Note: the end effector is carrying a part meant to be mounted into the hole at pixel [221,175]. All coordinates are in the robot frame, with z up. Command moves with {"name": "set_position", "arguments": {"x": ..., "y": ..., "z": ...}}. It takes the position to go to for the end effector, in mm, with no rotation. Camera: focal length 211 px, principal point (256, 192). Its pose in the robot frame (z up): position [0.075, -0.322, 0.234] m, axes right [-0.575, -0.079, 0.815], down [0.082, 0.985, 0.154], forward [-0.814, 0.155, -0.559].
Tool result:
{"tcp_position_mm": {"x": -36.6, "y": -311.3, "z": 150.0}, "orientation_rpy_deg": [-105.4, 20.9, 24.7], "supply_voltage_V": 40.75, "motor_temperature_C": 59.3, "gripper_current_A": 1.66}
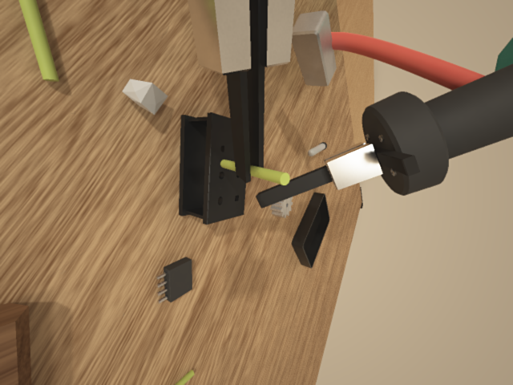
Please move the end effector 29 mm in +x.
{"name": "set_position", "arguments": {"x": -7.6, "y": -311.3, "z": 150.0}}
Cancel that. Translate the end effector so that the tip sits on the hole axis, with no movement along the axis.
{"name": "set_position", "arguments": {"x": -43.3, "y": -300.9, "z": 150.0}}
